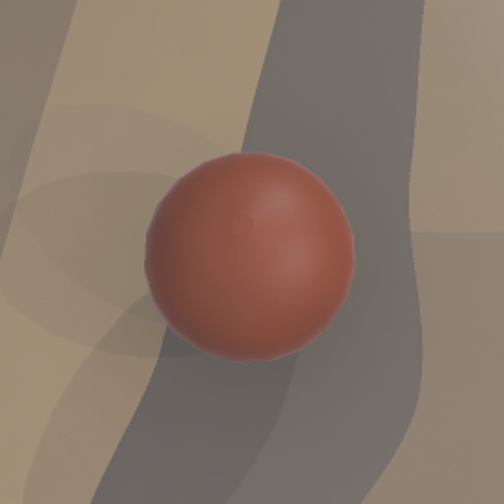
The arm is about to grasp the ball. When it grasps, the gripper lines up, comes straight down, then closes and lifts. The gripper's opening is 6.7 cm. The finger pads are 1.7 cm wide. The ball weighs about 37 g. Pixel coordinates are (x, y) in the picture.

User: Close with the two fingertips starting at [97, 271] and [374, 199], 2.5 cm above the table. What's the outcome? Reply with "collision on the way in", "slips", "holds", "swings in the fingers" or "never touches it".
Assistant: holds
